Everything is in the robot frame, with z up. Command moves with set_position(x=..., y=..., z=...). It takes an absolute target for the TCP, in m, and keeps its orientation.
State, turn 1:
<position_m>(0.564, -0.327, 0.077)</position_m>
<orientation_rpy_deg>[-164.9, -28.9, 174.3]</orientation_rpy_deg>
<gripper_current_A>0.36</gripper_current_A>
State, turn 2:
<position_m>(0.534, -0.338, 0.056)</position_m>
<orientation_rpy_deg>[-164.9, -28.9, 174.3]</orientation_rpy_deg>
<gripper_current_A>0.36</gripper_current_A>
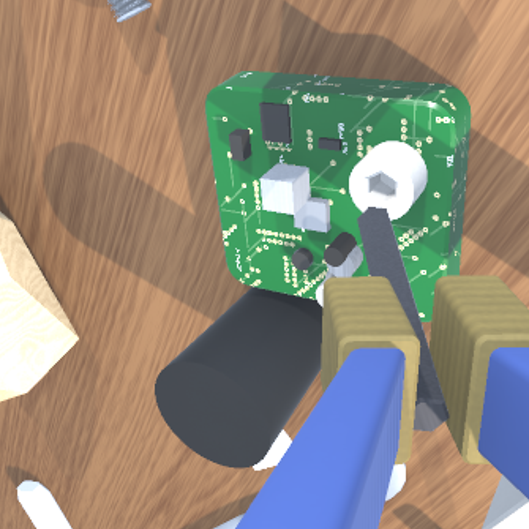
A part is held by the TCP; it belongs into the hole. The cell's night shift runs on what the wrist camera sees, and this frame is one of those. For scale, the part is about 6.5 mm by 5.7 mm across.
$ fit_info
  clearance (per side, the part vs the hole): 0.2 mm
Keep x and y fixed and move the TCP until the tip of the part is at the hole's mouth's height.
set_position(x=0.534, y=-0.338, z=0.033)

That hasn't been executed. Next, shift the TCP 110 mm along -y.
set_position(x=0.534, y=-0.448, z=0.056)

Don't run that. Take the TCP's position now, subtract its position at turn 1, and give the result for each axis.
(-0.030, -0.011, -0.021)

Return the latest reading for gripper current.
0.36 A
